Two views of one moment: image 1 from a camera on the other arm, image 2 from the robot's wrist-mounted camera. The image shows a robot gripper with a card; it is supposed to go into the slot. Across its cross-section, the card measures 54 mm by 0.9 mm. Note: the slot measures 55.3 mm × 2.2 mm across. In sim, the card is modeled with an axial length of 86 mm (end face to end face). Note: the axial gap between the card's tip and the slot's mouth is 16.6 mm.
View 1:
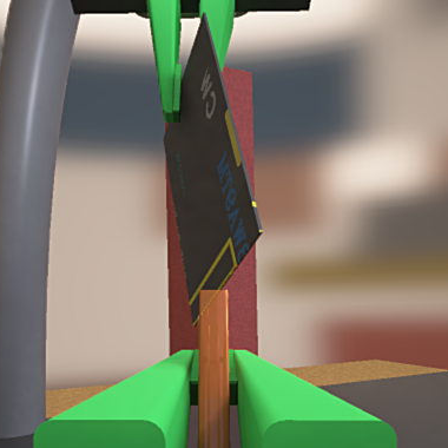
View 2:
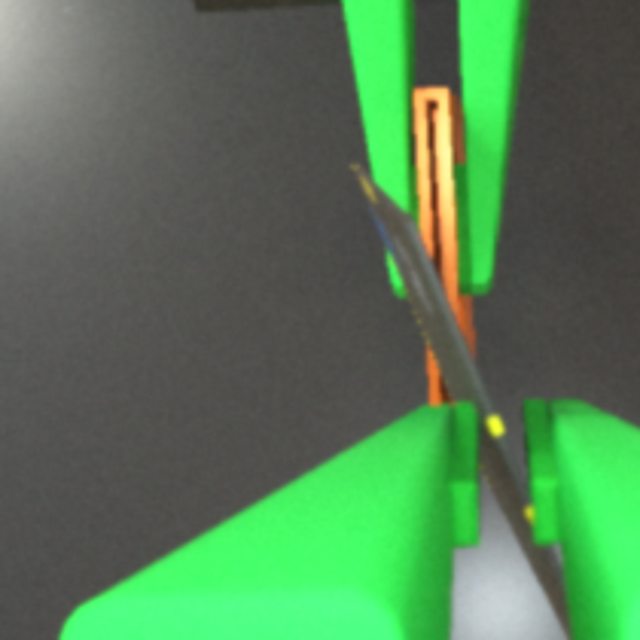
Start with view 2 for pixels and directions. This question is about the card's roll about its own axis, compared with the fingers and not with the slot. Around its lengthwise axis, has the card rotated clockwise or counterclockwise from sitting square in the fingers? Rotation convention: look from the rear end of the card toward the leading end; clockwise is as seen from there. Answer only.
Counterclockwise
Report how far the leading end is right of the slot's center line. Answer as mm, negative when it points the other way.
-2.1
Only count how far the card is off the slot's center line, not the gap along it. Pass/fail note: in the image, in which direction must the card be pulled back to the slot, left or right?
Right
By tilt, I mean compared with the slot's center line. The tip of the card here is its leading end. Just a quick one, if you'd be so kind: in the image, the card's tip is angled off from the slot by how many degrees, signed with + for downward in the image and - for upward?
-3.7°
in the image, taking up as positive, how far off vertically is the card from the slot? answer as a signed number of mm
-8.5 mm
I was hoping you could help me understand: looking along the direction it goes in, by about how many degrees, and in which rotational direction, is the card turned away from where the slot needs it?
19.9° counterclockwise
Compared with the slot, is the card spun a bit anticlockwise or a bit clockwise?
anticlockwise
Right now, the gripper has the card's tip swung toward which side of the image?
Left
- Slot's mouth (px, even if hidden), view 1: (213,334)
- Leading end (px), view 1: (222,287)
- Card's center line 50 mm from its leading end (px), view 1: (196,156)
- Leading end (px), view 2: (421,323)
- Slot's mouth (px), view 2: (439,261)
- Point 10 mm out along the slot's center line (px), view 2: (436,266)
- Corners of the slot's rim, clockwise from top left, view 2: (424,100), (437,99), (453,420), (441,421)
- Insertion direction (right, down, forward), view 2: [0.04, -0.06, 1.00]
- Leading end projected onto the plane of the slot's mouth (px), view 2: (427,311)
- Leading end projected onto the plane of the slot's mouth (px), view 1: (222,343)
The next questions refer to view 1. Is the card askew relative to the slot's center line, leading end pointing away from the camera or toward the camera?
Toward
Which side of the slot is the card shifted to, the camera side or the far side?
The far side, 8.4 mm.
